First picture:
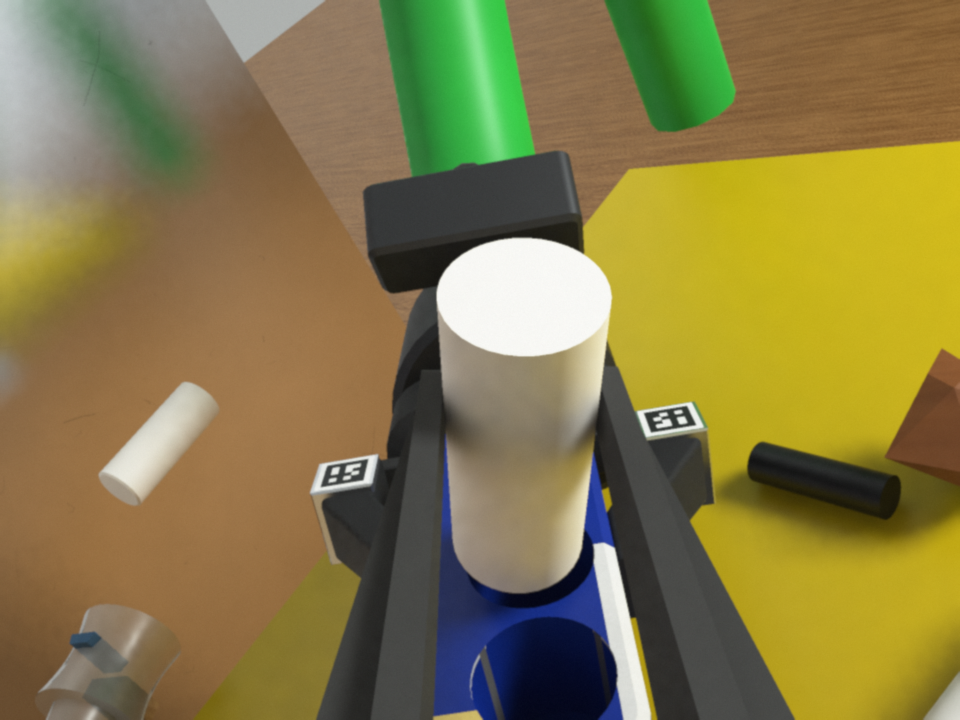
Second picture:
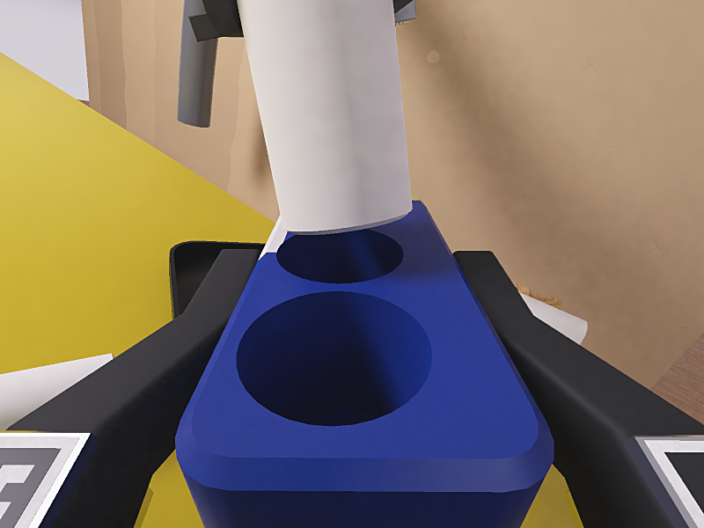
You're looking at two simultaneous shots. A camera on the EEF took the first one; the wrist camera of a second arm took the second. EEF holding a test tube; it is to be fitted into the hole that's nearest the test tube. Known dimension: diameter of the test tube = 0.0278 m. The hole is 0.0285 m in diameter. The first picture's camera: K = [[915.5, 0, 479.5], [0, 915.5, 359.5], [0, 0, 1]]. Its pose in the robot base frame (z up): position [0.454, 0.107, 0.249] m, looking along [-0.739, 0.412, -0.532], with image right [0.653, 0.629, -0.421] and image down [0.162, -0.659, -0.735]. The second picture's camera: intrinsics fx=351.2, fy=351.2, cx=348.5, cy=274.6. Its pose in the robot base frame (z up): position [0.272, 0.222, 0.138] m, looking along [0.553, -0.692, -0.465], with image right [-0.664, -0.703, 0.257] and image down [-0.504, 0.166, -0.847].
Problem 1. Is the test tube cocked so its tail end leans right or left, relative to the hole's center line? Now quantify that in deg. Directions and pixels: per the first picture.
right, 8°
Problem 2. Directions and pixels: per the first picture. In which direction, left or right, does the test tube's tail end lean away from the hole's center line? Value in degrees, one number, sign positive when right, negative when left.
8
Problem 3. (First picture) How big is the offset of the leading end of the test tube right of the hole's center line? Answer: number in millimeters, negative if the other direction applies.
-1.8
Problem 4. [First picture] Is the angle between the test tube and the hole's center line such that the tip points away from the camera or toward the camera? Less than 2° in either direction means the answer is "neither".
away
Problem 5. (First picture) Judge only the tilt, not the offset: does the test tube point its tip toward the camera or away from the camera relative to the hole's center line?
away
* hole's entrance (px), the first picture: (529, 557)
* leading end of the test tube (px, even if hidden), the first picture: (517, 537)
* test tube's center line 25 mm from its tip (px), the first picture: (519, 467)
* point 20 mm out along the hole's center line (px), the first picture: (515, 490)
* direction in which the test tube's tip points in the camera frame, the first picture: [0.01, 0.69, 0.72]
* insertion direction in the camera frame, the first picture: [0.18, 0.82, 0.55]
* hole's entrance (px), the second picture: (340, 250)
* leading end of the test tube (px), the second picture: (348, 221)
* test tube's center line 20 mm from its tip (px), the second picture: (333, 122)
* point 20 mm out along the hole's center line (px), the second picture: (339, 159)
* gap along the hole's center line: 6.9 mm
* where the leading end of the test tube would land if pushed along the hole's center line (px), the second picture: (347, 250)
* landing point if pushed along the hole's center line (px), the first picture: (522, 559)
